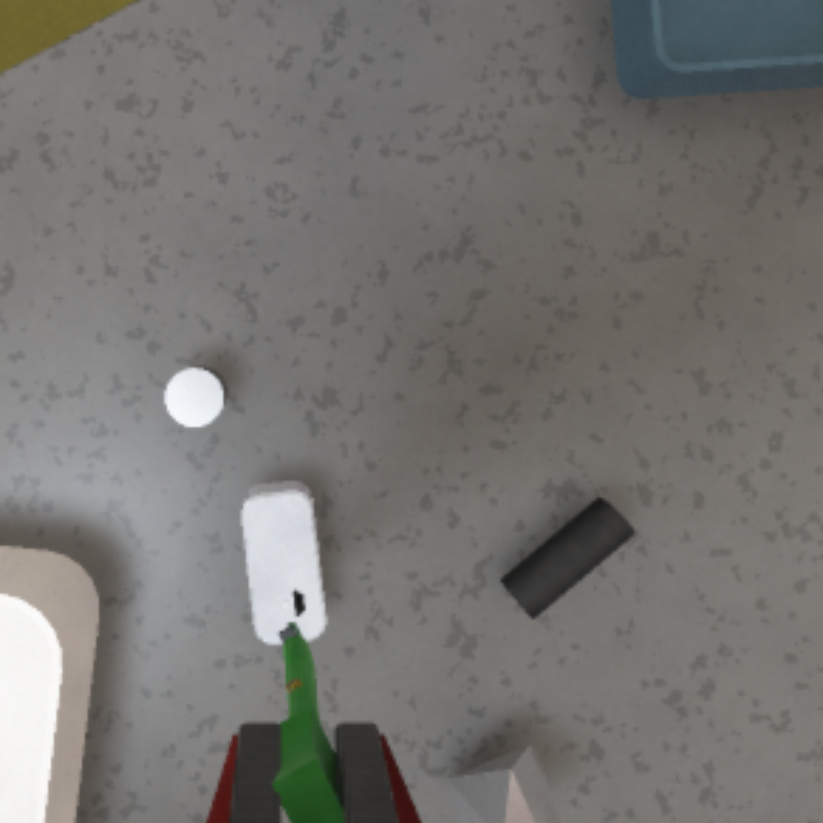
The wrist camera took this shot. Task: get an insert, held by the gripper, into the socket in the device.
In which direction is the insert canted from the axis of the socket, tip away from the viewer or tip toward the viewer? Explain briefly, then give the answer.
If it were straight, the insert would be seen about 24° from end-on
It's seen about 16° from end-on
Its tail end leans 24 - 16 = 8° toward the viewer, so its tip points away from the viewer
Answer: away
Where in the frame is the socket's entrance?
(299, 603)
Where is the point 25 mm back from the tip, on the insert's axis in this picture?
(299, 663)
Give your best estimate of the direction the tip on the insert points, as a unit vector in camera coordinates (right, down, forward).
[-0.01, 0.16, 0.99]
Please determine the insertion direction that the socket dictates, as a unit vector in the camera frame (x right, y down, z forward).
[0.00, 0.03, 1.00]
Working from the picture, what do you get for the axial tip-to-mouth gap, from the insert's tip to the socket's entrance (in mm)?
21.7
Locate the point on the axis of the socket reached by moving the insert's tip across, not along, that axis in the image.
(301, 633)
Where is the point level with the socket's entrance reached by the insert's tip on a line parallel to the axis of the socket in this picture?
(295, 601)
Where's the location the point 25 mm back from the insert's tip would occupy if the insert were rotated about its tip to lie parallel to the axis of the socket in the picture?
(298, 677)
